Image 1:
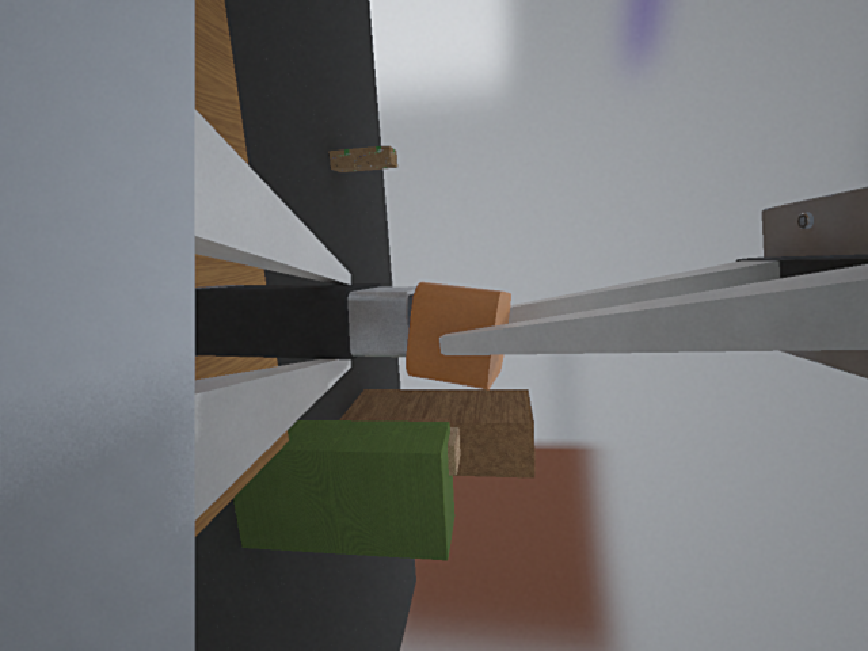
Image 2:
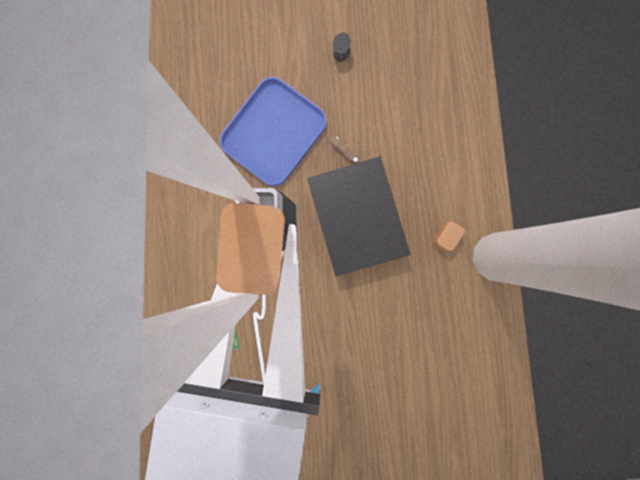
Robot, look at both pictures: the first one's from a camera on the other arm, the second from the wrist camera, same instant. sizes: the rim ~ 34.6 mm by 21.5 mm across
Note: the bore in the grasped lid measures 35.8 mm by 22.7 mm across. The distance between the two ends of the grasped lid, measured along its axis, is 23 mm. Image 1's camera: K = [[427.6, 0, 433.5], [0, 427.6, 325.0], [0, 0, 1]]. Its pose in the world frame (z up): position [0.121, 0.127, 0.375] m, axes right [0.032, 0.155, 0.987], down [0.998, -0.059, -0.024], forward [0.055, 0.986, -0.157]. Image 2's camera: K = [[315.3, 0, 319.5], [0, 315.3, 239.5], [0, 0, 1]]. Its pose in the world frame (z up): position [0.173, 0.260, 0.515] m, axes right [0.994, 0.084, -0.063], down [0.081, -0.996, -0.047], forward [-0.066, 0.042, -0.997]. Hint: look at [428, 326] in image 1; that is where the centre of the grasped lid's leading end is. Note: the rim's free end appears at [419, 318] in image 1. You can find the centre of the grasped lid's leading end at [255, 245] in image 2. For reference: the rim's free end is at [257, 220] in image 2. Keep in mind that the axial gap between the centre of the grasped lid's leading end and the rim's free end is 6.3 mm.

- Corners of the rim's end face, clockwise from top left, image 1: [404, 291], [429, 285], [431, 340], [407, 359]
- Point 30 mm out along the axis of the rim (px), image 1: [505, 319]
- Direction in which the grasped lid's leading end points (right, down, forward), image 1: [-0.96, -0.14, 0.25]
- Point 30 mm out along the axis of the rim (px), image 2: [241, 217]
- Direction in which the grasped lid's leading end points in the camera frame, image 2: [-0.08, -0.07, 0.99]
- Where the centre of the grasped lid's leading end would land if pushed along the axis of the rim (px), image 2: [258, 244]
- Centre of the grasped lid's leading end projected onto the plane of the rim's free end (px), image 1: [409, 326]

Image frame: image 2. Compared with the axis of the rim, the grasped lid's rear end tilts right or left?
Right

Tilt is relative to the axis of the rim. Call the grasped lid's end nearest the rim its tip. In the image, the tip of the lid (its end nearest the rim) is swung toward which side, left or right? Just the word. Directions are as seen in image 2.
left

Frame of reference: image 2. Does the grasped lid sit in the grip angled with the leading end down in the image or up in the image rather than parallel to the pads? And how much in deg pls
Up, 6.0 deg

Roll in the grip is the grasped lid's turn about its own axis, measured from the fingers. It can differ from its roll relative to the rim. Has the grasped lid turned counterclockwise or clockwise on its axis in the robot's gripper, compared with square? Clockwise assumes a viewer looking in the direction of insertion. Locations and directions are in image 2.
Clockwise

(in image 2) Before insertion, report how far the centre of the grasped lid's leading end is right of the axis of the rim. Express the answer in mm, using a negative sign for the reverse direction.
0.7

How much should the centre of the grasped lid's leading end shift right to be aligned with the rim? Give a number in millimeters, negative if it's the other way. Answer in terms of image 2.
-0.7

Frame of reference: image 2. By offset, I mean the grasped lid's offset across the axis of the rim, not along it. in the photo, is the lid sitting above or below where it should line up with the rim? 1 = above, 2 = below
2

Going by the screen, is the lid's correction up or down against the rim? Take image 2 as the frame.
The correction is up on the screen.

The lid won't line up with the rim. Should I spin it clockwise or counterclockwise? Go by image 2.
Spin it 5.2° counterclockwise.

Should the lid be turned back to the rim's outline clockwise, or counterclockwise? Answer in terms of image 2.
counterclockwise
